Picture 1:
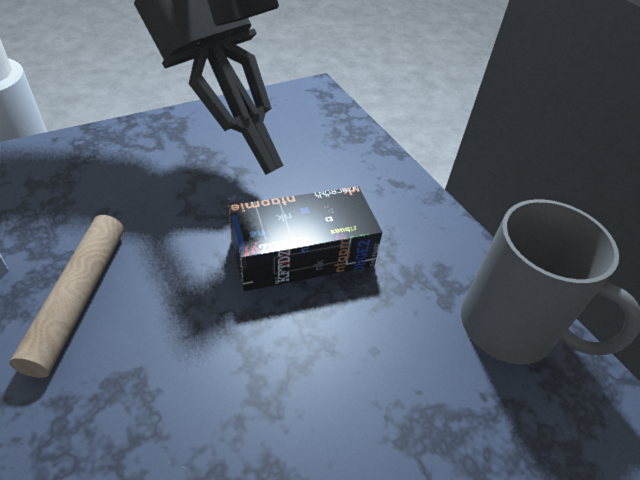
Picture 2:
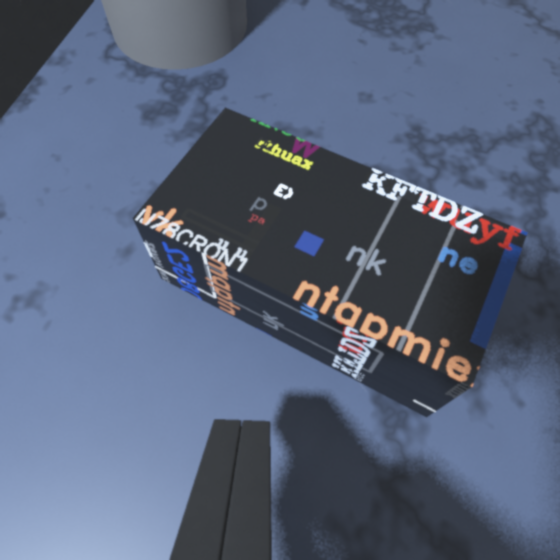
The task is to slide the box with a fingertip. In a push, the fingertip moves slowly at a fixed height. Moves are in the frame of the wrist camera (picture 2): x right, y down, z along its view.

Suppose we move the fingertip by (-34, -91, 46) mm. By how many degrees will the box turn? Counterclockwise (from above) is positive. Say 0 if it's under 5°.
-22
